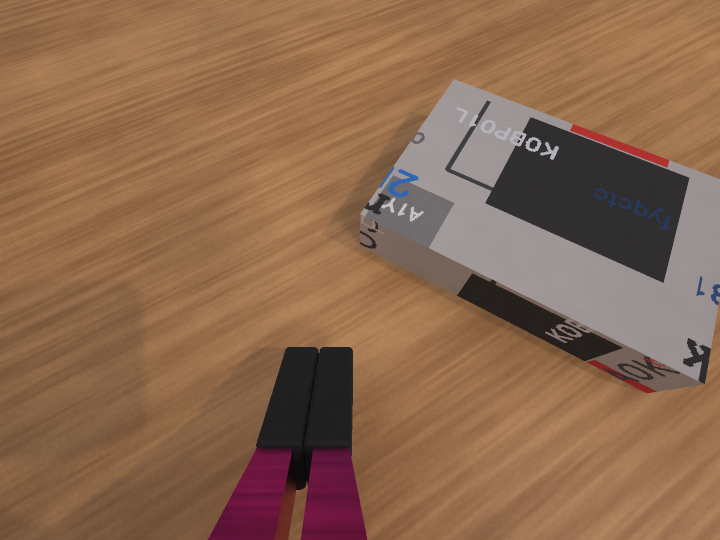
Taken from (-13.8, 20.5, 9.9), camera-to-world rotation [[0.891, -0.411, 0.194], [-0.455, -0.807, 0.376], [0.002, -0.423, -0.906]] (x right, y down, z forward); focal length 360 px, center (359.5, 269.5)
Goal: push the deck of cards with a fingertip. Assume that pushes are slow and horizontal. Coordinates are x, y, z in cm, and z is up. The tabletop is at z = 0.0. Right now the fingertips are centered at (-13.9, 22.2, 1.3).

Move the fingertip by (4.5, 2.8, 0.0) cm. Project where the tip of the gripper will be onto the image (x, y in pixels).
(424, 206)

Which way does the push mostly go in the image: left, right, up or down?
up

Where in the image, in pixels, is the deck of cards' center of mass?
(539, 217)

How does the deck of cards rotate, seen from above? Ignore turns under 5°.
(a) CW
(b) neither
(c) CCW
a

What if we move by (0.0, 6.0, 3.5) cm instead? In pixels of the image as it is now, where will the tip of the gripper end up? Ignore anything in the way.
(185, 76)

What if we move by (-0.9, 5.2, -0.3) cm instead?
(221, 222)
